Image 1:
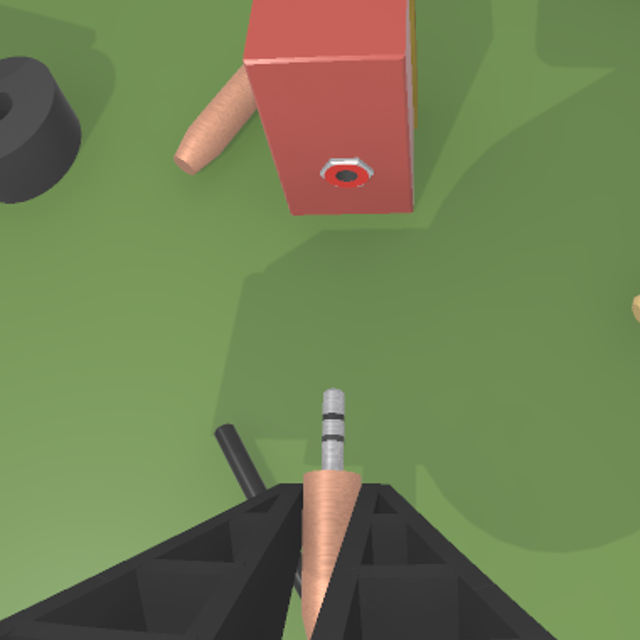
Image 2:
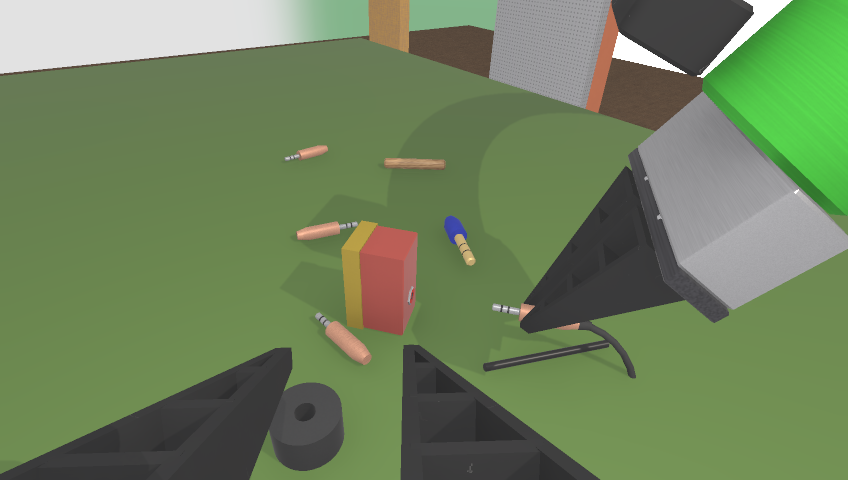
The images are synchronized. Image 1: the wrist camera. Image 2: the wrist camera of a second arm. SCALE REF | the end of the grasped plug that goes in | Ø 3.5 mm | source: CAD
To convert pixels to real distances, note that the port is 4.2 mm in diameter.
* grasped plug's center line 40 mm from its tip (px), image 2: [572, 322]
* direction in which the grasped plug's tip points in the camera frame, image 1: [-0.03, -0.92, 0.40]
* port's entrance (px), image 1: [346, 175]
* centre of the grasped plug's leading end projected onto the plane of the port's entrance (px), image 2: [412, 290]
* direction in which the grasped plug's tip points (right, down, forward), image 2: [-0.97, -0.17, 0.19]
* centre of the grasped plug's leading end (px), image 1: [334, 390]
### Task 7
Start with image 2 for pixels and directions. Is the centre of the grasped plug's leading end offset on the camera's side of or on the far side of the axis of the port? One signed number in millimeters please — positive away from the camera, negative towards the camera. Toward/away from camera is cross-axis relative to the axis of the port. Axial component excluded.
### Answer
-3
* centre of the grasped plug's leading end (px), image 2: [492, 306]
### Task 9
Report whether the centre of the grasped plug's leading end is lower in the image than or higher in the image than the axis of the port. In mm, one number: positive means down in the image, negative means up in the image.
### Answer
-3
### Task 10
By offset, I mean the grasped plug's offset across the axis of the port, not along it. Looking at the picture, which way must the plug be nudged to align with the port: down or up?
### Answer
Down
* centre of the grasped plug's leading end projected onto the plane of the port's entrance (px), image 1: [343, 165]
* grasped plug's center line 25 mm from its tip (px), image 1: [331, 545]
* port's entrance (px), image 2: [412, 295]
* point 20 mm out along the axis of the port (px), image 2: [448, 303]
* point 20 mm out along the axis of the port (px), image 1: [342, 272]
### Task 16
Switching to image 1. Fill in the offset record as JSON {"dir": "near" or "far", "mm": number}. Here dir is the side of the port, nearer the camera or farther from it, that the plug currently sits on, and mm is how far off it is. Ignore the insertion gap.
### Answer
{"dir": "near", "mm": 4}
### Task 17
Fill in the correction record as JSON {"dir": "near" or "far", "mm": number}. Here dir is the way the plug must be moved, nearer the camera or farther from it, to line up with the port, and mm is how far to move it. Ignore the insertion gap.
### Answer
{"dir": "far", "mm": 4}
